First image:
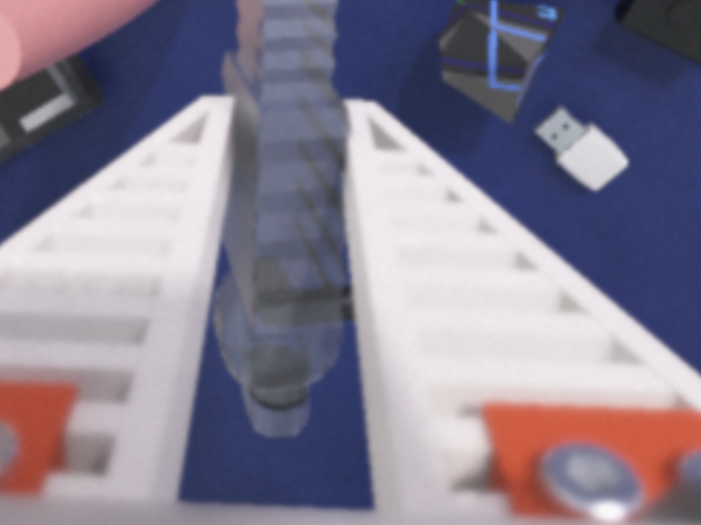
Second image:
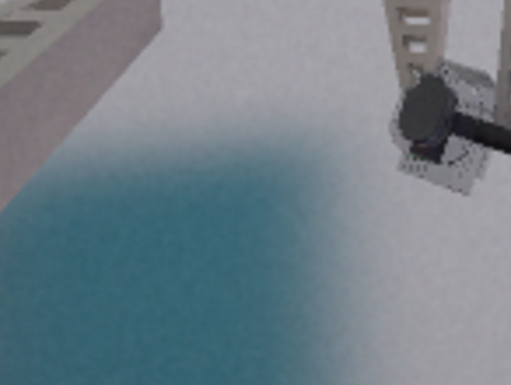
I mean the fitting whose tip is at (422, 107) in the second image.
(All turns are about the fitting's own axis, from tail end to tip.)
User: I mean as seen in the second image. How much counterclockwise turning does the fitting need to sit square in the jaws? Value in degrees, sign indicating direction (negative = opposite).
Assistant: 14

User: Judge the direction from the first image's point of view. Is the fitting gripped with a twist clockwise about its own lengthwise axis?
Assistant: no

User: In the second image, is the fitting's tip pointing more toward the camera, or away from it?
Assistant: toward

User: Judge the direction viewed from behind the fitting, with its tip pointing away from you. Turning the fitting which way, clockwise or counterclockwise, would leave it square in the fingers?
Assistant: clockwise
